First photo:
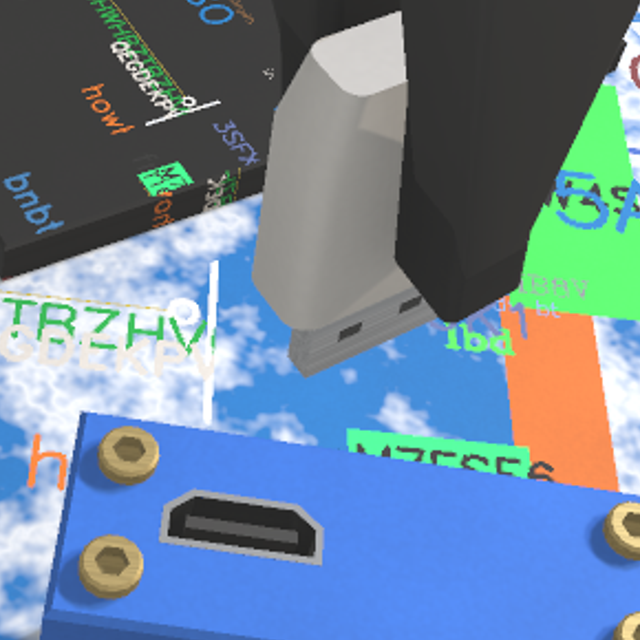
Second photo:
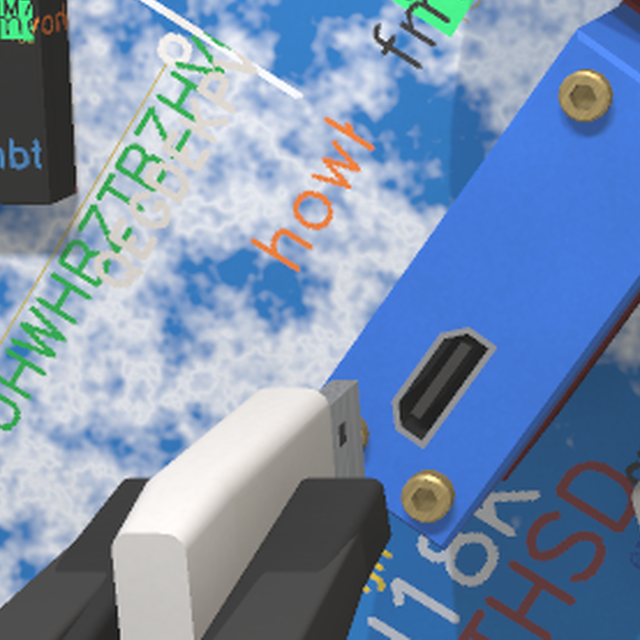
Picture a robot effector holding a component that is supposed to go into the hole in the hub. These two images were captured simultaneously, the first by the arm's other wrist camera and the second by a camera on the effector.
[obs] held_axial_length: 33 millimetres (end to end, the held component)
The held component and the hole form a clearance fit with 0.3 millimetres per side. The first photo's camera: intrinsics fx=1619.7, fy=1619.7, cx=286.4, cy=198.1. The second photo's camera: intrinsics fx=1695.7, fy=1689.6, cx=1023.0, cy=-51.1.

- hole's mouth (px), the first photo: [243, 525]
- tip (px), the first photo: [358, 330]
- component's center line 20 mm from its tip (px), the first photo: [394, 168]
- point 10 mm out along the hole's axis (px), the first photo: [258, 468]
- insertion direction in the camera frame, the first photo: [-0.17, 0.67, 0.72]
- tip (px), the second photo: [342, 443]
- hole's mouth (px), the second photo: [438, 382]
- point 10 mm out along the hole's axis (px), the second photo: [405, 415]
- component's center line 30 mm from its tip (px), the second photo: [178, 603]
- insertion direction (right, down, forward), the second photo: [0.03, -0.11, 0.99]
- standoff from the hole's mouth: 30.4 mm
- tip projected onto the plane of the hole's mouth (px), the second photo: [451, 340]
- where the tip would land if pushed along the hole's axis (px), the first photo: [297, 519]
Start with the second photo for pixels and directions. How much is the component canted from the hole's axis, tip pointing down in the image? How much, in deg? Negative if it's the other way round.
-2.9
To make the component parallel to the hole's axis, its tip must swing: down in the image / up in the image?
down
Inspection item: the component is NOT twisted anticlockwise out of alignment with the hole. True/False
False
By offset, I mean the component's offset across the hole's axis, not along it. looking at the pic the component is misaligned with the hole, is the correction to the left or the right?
to the left
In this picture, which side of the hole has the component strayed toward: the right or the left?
It has strayed toward the right.
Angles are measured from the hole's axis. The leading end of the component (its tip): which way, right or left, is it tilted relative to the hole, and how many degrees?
Right, 1.9°
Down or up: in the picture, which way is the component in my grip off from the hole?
up
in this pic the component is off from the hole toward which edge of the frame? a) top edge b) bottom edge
a
